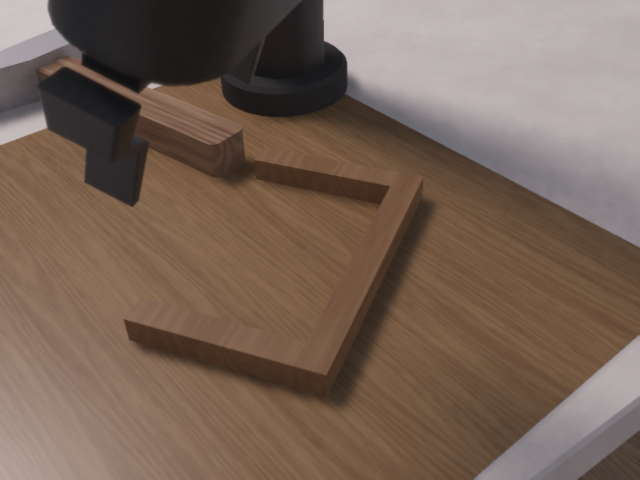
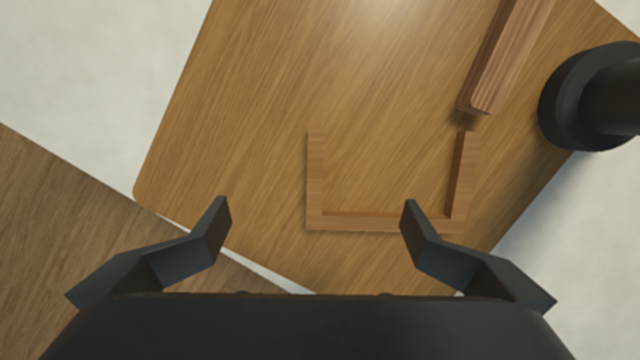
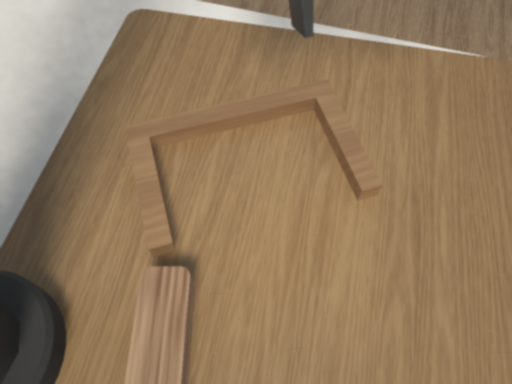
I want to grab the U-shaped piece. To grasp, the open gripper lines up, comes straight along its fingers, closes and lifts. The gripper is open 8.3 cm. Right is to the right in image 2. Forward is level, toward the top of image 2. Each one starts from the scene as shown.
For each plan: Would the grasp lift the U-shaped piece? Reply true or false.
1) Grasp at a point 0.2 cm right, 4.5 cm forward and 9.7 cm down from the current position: false
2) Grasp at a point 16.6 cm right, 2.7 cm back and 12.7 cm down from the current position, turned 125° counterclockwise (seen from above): false
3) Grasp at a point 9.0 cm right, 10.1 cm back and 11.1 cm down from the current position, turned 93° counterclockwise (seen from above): false
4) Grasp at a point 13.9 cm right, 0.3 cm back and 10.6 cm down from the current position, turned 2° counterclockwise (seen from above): true
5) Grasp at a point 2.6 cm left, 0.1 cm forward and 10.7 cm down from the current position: true
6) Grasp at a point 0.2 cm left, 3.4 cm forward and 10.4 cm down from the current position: true
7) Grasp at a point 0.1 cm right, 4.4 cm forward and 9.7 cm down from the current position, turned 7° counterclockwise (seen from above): false
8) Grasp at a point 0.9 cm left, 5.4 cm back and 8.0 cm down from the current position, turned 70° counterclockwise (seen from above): false
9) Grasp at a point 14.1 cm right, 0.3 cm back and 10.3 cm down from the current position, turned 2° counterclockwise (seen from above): true
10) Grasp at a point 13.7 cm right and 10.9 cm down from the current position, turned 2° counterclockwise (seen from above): true
